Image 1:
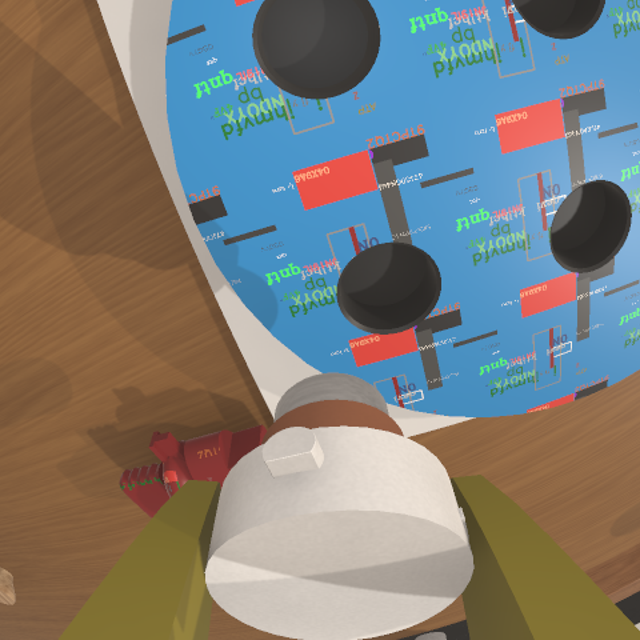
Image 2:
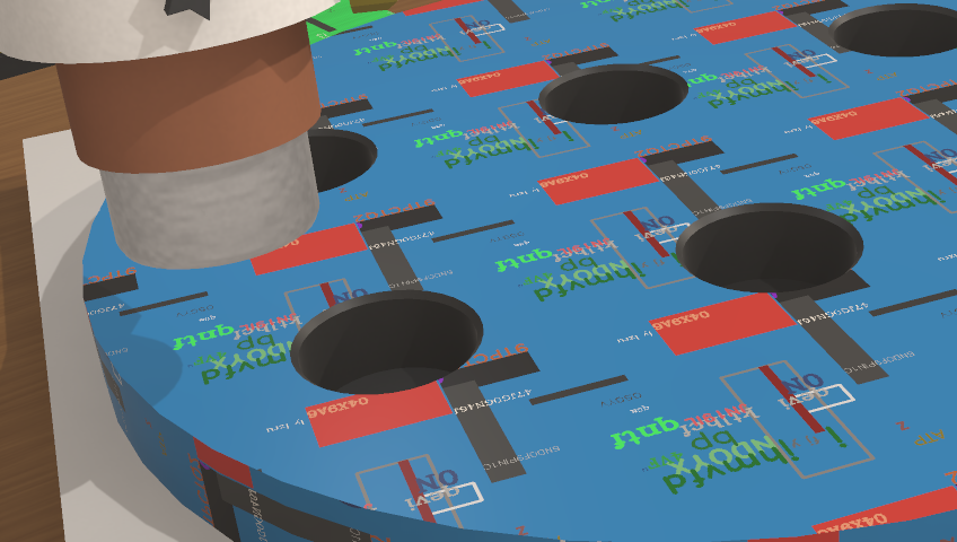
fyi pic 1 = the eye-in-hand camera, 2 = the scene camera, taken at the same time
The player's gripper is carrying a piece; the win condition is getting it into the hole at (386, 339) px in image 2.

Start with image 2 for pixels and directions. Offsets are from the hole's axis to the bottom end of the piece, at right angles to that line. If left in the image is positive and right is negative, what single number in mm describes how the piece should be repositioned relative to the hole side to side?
-19.4 mm
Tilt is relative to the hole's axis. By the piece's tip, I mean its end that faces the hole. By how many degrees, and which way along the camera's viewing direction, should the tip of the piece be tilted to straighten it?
6° away from the camera
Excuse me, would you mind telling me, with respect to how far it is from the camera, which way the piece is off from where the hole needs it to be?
Too near the camera
